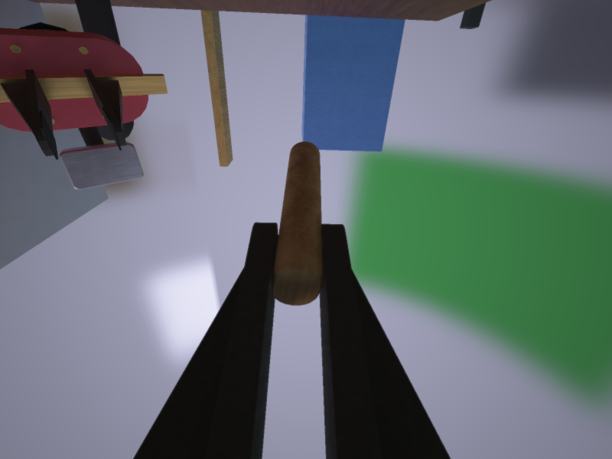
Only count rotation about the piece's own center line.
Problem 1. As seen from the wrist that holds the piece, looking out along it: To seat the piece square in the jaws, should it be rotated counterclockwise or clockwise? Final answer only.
Counterclockwise
